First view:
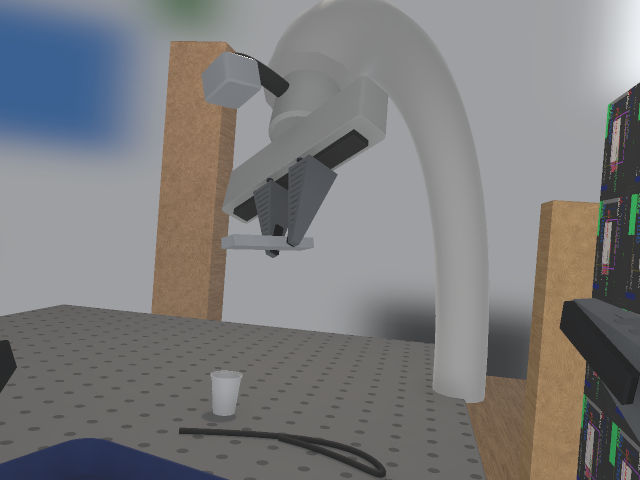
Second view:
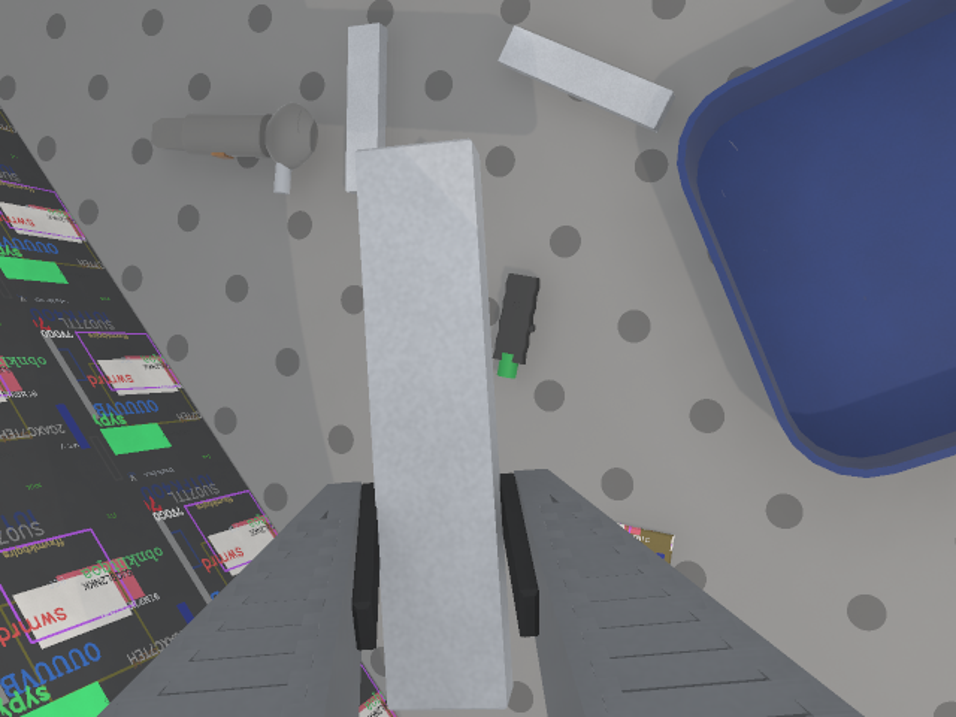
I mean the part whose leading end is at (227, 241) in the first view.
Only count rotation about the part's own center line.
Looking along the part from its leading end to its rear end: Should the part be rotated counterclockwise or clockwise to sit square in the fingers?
counterclockwise
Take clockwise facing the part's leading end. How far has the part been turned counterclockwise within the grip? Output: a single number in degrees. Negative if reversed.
-11
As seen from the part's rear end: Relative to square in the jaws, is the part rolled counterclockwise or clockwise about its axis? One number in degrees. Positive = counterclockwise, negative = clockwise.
11
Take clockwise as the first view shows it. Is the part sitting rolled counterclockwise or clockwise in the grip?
clockwise
